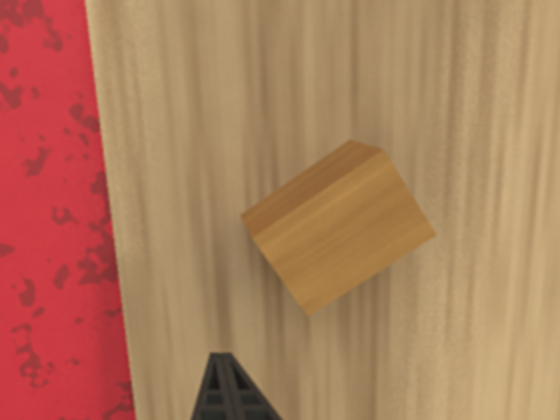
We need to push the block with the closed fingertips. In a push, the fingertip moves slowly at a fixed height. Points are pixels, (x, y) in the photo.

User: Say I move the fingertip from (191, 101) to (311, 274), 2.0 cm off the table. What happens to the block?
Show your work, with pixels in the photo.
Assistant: In the photo, it goes mostly down.
The center of mass is at (329, 224). Projected to the push's height, it's at (338, 231).
The push's line passes left of the center of mass.
Pushing down, left of the center of mass, turns it counterclockwise.
Answer: It slides, and turns counterclockwise by about 50° (seen from above).
